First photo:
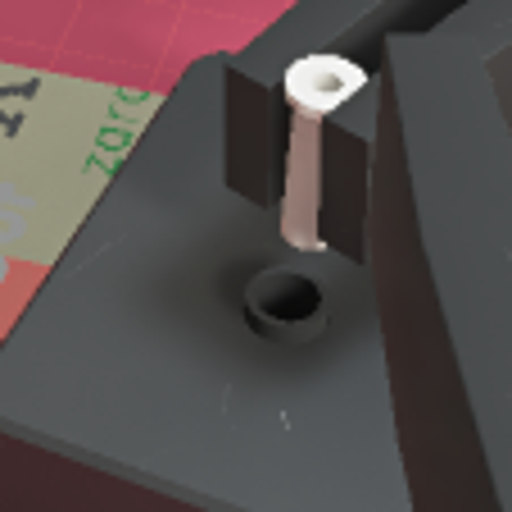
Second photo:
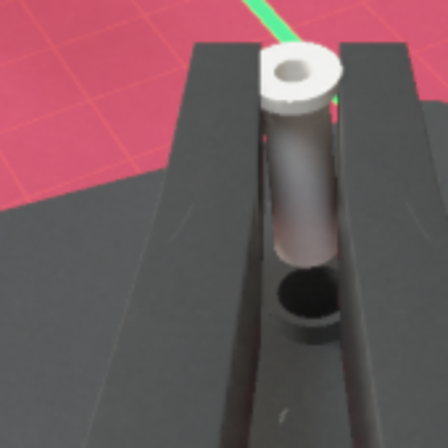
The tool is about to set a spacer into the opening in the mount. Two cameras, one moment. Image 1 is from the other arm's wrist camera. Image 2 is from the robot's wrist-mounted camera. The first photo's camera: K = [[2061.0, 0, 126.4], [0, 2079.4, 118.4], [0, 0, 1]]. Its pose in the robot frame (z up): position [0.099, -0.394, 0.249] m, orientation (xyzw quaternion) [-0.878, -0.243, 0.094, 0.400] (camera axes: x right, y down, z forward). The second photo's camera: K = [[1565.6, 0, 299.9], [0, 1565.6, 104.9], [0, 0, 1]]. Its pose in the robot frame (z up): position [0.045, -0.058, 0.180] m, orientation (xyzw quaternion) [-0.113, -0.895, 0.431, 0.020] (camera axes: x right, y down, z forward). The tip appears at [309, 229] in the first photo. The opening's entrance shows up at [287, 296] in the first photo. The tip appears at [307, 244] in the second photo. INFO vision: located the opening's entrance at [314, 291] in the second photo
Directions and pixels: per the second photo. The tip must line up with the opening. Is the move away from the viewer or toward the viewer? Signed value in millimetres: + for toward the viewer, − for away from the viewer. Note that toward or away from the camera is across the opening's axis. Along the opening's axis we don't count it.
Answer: -3

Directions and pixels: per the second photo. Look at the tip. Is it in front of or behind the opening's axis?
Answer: in front

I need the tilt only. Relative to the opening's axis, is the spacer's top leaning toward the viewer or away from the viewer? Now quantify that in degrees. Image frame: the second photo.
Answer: 0 degrees
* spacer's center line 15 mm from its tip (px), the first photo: [318, 151]
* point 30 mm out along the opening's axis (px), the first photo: [305, 142]
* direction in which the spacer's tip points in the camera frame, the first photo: [-0.03, 0.75, 0.66]
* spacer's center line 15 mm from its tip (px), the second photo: [299, 153]
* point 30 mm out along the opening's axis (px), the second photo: [300, 114]
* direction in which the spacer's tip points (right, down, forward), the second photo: [0.06, 0.78, 0.63]
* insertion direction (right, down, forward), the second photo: [0.06, 0.78, 0.63]
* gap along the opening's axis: 12 mm
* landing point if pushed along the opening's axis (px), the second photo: [312, 308]
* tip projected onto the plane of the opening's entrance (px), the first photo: [302, 286]
